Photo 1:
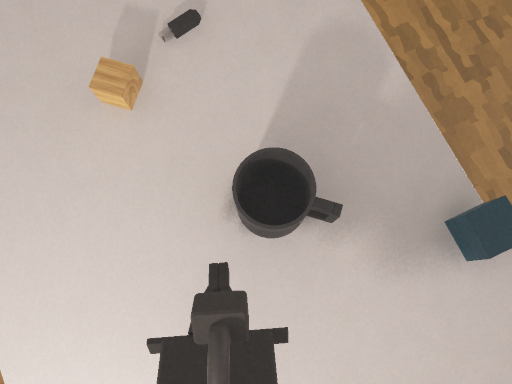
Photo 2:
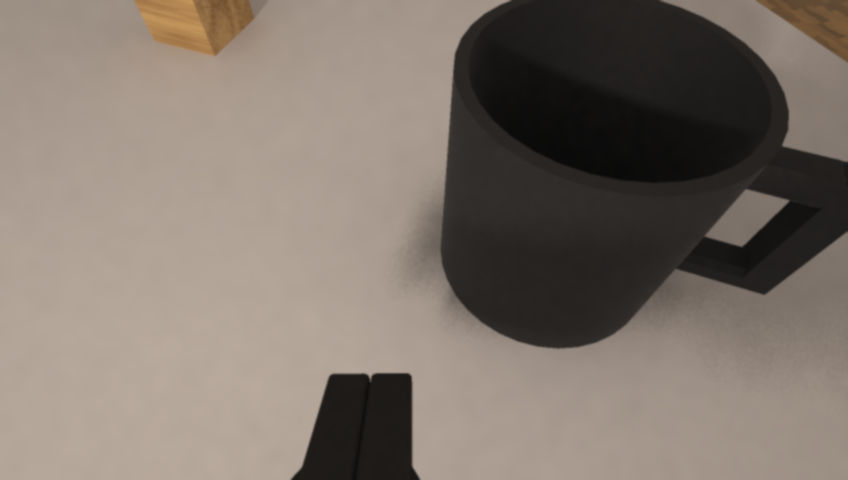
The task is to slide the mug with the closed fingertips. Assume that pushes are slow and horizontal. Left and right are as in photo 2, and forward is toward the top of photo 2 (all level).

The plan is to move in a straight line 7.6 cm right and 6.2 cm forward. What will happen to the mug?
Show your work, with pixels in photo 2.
The push goes from (371, 407) to (641, 194).
In photo 2, it goes mostly right.
The center of mass is at (584, 199). Projected to the push's height, it's at (591, 184).
The push's line passes below the center of mass.
Pushing right, below the center of mass, turns it counterclockwise.
Answer: It slides, and turns counterclockwise by about 35° (seen from above).
